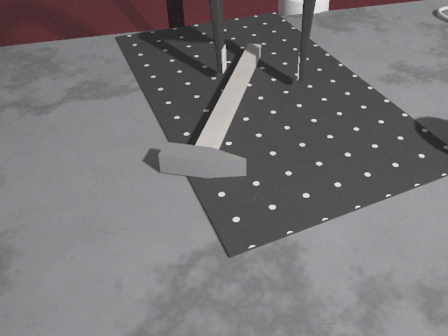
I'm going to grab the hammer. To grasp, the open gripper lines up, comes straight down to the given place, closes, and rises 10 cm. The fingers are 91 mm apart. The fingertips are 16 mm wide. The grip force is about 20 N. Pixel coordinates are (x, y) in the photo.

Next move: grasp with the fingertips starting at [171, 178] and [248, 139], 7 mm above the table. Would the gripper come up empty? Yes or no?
No
